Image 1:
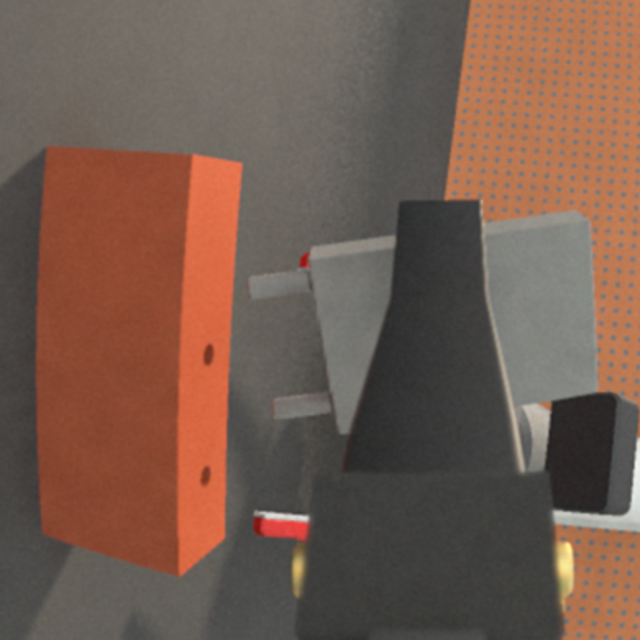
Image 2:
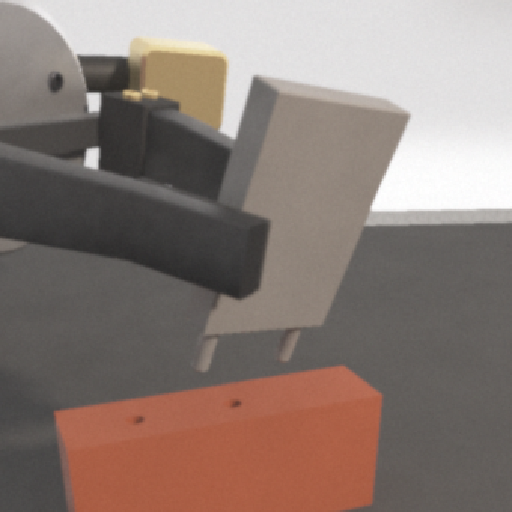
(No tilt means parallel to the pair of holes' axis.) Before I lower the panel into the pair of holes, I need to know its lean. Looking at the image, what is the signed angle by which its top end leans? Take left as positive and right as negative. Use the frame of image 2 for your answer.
-17°
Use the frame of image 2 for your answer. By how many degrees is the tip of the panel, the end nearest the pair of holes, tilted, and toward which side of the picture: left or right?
17° to the left
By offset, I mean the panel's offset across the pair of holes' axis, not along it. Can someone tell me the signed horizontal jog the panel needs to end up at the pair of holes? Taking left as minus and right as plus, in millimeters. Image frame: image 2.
-14.7 mm
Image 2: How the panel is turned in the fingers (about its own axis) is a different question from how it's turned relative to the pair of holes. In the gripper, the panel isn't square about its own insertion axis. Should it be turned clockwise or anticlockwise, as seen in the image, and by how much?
anticlockwise, 23°
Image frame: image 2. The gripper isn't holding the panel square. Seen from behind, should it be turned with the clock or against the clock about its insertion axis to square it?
It should be turned against the clock.
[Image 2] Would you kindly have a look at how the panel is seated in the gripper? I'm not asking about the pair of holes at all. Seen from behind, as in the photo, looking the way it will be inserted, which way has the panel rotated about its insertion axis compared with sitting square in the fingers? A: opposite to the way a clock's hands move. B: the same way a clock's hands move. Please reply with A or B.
B
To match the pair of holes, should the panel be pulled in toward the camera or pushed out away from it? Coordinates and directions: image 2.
Pulled in
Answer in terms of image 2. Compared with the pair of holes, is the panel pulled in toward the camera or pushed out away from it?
Pushed out
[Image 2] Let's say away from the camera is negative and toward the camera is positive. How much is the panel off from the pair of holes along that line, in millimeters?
-4.2 mm
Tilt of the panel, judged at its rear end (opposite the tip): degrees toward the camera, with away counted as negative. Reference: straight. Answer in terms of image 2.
11°
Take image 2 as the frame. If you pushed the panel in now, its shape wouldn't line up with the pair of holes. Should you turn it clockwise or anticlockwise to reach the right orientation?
Turn it clockwise.
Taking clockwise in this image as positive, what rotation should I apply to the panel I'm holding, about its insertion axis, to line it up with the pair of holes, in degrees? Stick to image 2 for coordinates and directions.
+14°
